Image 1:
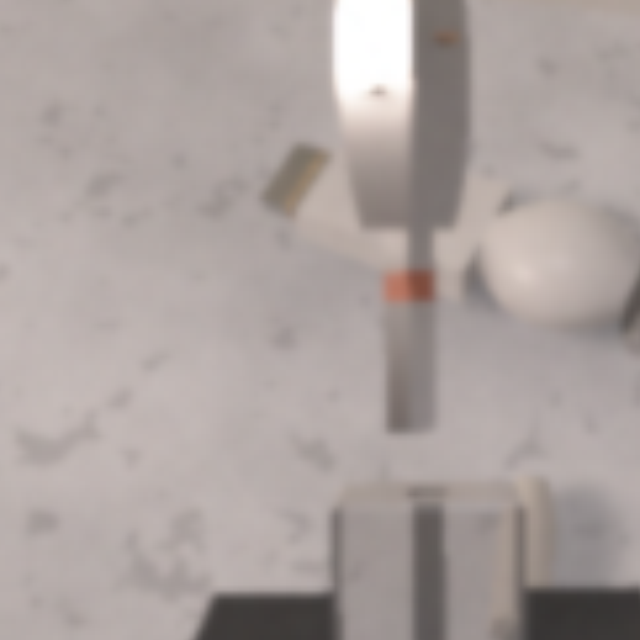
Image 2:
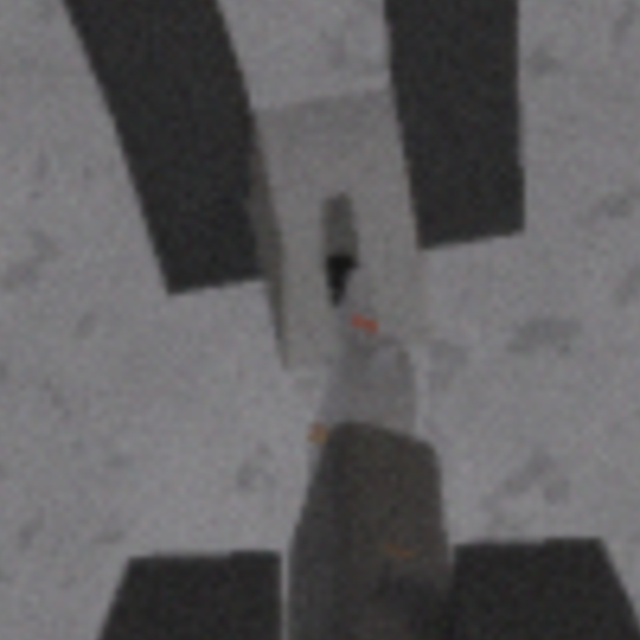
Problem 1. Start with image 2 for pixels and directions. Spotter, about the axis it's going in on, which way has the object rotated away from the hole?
Clockwise
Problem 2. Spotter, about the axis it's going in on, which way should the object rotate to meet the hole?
Counterclockwise
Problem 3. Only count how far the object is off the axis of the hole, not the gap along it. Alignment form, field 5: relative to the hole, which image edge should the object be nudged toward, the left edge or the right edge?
Left edge
